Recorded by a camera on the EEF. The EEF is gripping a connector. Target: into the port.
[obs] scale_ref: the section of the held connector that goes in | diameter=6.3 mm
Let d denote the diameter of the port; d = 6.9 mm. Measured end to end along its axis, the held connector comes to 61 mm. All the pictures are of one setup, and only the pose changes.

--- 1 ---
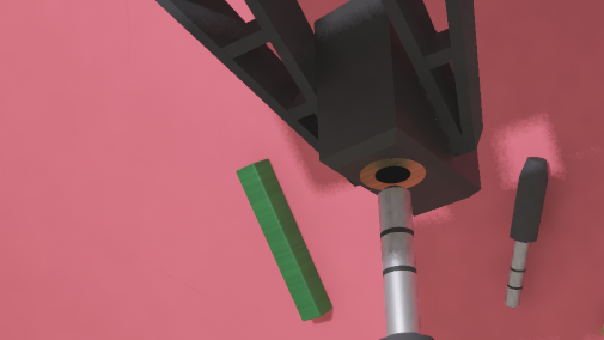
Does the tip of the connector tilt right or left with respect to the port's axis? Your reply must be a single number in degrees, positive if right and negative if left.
0
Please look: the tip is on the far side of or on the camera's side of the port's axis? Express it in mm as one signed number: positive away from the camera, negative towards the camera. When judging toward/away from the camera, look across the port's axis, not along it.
2.1
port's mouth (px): (392, 174)

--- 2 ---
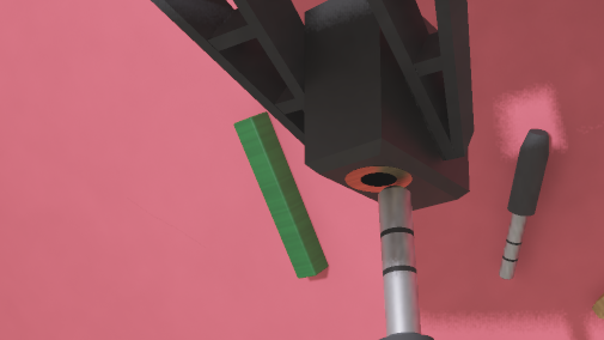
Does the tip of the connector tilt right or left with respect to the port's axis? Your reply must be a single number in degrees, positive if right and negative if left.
-2
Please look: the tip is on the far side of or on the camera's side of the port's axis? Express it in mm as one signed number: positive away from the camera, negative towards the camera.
3.1
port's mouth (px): (378, 179)

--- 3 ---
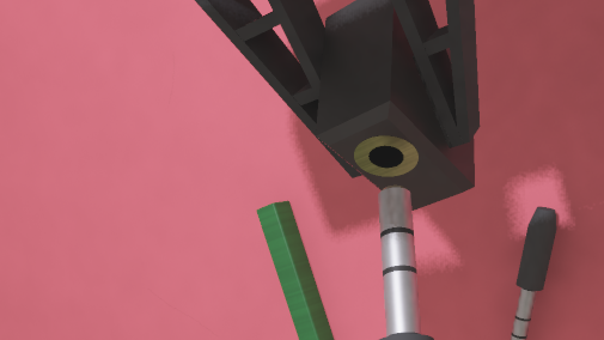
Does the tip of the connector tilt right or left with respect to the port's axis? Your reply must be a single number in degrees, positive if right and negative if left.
-5
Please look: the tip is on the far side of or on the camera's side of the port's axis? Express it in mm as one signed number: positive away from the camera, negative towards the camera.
1.2
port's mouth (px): (386, 156)

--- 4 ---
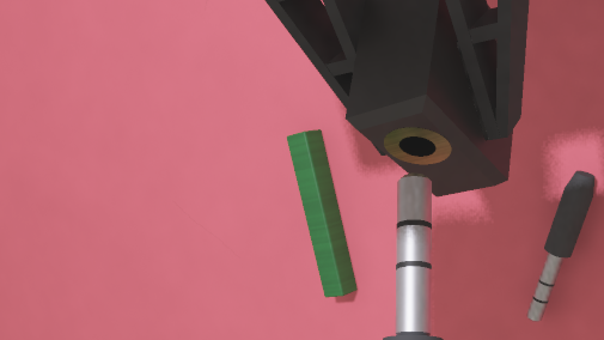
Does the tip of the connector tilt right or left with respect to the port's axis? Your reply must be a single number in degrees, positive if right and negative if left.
-7
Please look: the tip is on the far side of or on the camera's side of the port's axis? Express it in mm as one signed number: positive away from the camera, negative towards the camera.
1.5
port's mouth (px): (417, 146)

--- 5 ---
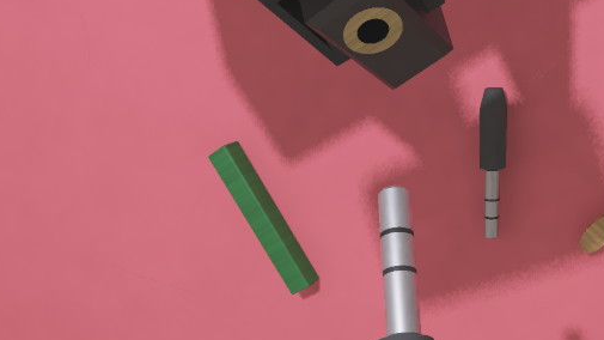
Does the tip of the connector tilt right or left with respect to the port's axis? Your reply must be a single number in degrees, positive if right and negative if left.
9
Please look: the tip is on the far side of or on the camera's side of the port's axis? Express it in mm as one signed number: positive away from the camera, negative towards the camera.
1.2
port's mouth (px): (373, 31)
